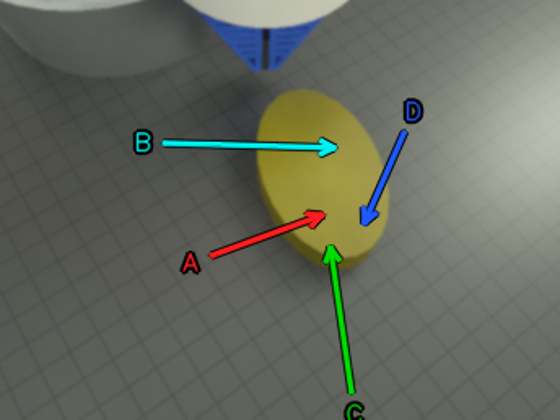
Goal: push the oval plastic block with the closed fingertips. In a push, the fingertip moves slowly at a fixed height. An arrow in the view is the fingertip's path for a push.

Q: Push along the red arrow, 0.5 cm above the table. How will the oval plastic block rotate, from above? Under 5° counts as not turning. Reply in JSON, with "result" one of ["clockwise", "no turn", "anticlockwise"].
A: {"result": "anticlockwise"}

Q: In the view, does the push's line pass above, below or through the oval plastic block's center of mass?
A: Below it

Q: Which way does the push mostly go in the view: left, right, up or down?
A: right
